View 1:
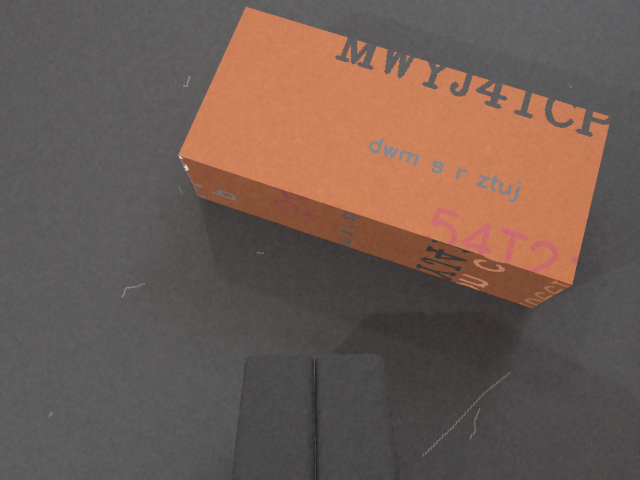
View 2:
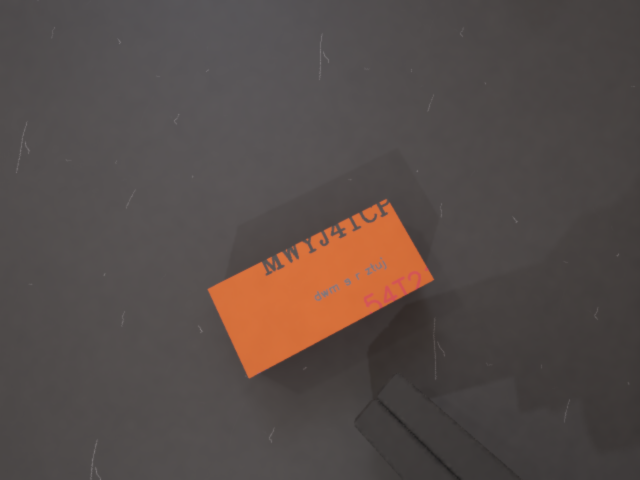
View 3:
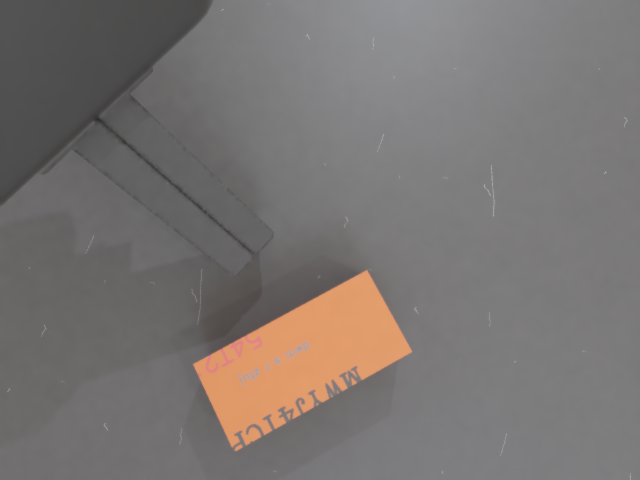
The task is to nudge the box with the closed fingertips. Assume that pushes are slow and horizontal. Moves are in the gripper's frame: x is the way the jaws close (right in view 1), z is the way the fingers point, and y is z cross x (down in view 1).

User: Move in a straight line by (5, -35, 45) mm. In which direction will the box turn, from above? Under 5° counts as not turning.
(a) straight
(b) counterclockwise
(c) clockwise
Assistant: c
